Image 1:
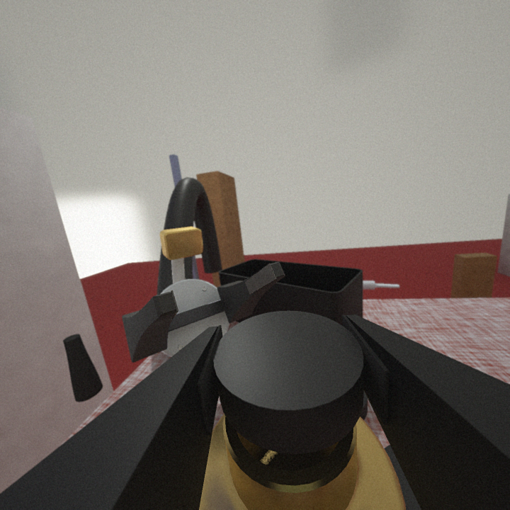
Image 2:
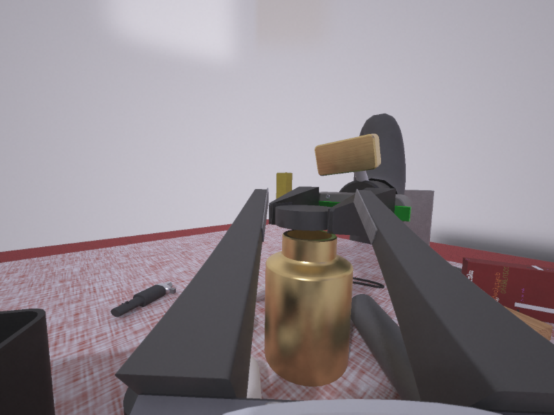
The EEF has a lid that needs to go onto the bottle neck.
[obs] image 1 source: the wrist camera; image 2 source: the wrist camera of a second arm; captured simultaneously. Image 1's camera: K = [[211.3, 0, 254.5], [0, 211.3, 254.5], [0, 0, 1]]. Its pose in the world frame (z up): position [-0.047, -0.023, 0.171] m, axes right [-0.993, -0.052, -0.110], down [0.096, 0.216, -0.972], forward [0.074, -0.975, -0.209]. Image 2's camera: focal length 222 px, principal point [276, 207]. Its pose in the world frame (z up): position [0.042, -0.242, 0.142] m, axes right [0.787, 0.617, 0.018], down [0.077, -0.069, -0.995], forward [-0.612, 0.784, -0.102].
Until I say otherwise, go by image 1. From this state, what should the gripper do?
Shift the lid 1.4 mm left and 4.2 mm toward the camera. Then guide it straight on.
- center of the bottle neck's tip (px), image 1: [286, 407]
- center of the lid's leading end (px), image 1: [287, 377]
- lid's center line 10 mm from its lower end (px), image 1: [285, 353]
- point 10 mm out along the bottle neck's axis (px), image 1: [283, 383]
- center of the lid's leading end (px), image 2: [305, 224]
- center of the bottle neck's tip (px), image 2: [309, 234]
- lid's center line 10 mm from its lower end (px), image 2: [305, 212]
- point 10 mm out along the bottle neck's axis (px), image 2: [309, 222]
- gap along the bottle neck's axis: 8.3 mm
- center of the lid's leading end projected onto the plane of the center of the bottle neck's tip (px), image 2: [305, 234]
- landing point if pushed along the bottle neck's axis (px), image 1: [289, 396]
